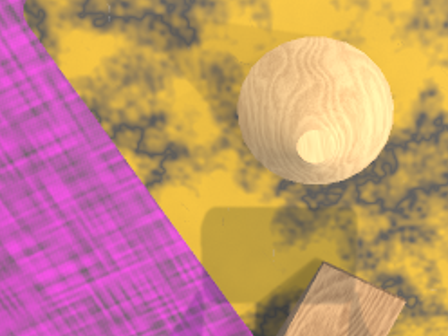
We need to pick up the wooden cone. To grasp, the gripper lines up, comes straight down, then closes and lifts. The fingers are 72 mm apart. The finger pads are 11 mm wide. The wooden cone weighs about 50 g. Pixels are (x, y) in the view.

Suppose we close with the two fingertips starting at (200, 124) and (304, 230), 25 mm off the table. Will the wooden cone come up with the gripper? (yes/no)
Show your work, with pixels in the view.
Way in: clear.
Between the pads: nothing. They close 11 mm to the side of it.
Answer: no
